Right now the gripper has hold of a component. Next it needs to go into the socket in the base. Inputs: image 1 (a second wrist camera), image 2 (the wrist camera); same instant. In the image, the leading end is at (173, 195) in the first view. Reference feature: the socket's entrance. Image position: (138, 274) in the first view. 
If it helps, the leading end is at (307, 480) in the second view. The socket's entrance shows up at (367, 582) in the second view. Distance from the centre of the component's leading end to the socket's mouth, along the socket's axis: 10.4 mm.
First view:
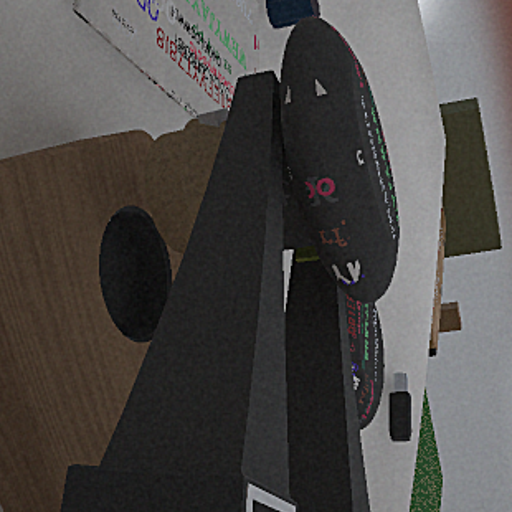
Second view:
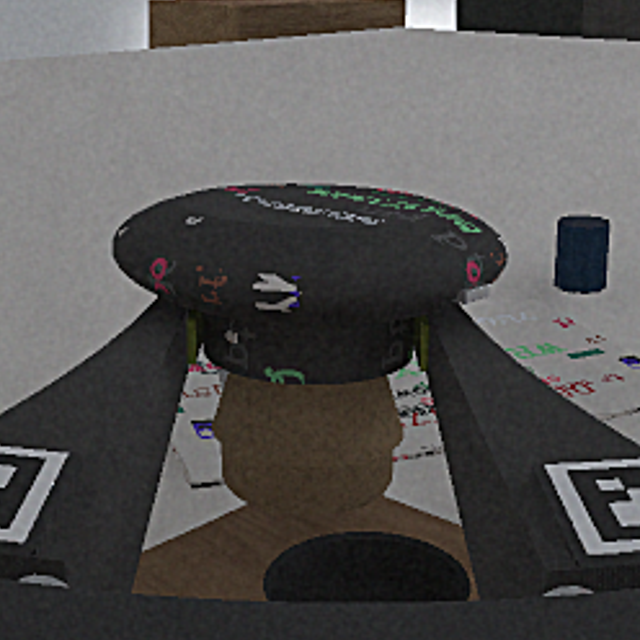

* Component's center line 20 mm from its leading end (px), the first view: (260, 177)
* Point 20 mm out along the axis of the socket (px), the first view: (221, 267)
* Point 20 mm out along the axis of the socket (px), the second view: (369, 468)
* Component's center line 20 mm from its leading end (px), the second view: (308, 361)
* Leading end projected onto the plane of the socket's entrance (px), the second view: (307, 535)
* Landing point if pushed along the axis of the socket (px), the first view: (131, 200)

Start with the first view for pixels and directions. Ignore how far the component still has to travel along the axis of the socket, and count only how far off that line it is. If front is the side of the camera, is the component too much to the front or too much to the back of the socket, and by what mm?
Too much to the back, 0.8 mm.

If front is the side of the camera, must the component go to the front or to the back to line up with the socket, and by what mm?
To the front, 0.8 mm.

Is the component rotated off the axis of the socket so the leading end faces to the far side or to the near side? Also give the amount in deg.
3° to the near side

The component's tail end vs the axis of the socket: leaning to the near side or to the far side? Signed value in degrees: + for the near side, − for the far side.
-3

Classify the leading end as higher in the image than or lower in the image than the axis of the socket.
Higher

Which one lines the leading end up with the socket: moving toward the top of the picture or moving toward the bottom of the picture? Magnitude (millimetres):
16.2 mm down

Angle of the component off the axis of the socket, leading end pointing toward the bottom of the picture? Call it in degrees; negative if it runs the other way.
3

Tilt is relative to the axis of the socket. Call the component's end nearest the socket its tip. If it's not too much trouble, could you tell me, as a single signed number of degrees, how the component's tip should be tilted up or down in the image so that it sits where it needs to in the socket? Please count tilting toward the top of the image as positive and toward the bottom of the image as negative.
+3°

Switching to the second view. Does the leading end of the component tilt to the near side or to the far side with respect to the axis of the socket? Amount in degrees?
4° to the near side

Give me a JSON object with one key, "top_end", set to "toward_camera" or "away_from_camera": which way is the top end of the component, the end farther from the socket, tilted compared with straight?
{"top_end": "away_from_camera"}
